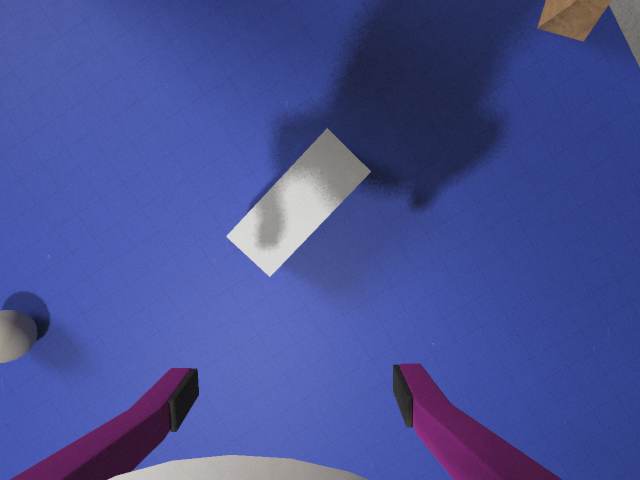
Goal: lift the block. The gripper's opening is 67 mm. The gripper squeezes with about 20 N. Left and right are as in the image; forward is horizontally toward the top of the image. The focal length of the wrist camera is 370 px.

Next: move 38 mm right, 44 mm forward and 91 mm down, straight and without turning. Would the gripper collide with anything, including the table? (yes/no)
yes

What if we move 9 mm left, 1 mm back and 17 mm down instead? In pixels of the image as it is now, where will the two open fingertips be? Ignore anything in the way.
(190, 361) and (361, 358)

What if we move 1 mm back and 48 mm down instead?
(232, 331) and (373, 328)

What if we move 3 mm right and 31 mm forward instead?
(203, 292) and (403, 288)

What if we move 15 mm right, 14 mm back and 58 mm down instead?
(267, 349) and (399, 346)

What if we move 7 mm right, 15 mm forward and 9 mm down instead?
(224, 330) and (407, 326)

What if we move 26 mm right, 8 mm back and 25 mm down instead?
(280, 368) and (442, 365)

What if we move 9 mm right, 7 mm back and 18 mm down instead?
(238, 374) and (406, 371)

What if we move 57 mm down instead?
(236, 323) and (370, 321)
